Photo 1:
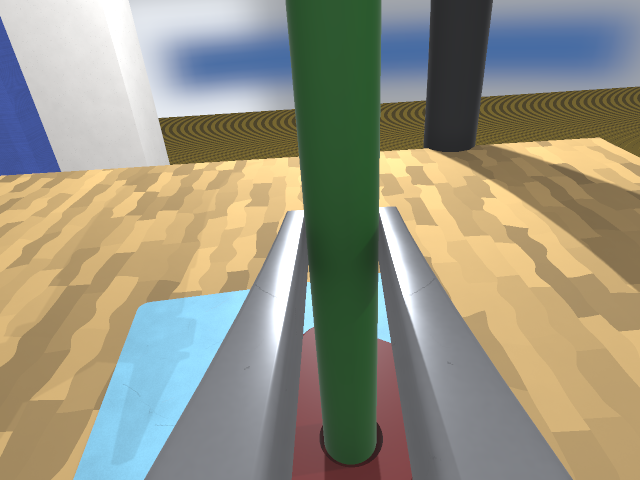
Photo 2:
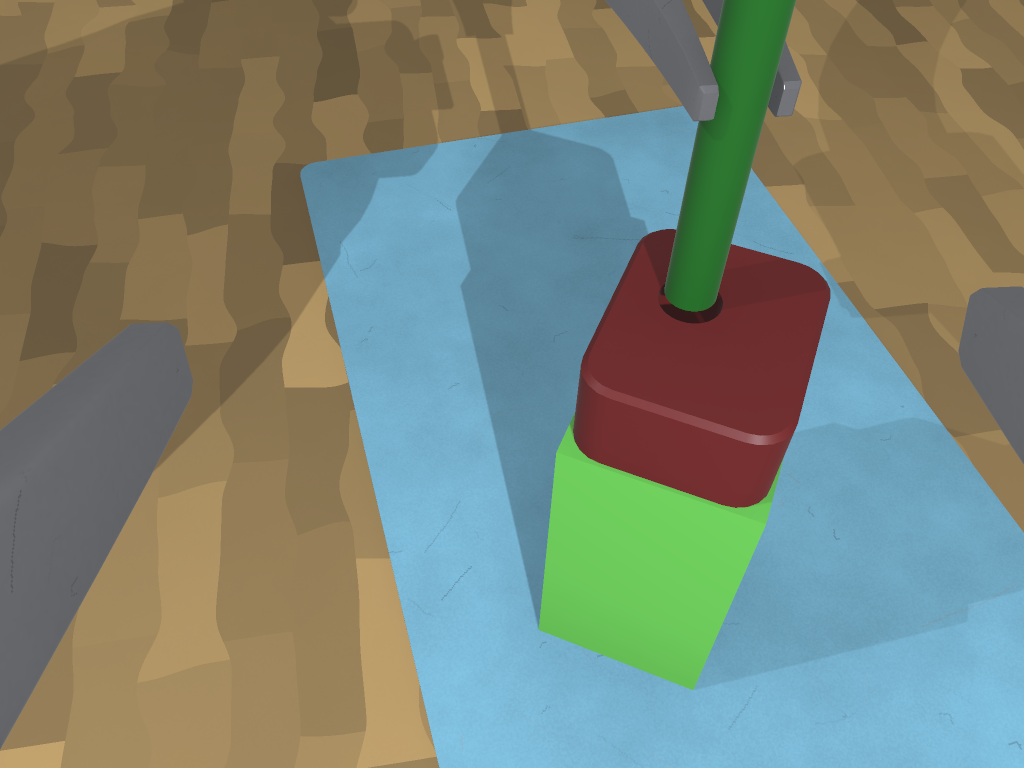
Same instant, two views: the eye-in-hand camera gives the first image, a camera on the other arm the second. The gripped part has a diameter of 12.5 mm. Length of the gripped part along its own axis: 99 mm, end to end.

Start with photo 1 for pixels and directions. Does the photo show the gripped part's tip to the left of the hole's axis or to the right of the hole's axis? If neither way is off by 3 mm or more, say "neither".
neither
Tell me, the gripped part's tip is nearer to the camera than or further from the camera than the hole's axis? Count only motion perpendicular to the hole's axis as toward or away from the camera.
nearer
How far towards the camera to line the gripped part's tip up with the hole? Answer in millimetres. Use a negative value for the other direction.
-1
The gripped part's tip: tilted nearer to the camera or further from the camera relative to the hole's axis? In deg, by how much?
0 deg
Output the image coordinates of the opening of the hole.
(350, 436)
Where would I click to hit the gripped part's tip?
(350, 439)
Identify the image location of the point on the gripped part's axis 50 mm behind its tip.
(343, 266)
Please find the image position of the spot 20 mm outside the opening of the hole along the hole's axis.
(348, 379)
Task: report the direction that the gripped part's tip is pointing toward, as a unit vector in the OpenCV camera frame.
[0.06, 0.86, 0.50]
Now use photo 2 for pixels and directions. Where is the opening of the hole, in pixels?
(690, 300)
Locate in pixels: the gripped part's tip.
(690, 292)
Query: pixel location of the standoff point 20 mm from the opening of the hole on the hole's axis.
(705, 235)
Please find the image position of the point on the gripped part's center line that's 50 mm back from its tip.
(733, 110)
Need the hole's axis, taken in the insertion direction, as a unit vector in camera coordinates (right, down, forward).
[-0.03, 0.65, 0.76]
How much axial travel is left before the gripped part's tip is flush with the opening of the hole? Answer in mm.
1 mm
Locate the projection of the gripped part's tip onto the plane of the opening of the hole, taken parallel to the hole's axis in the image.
(689, 295)
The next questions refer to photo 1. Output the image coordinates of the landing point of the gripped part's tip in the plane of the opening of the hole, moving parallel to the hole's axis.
(350, 442)
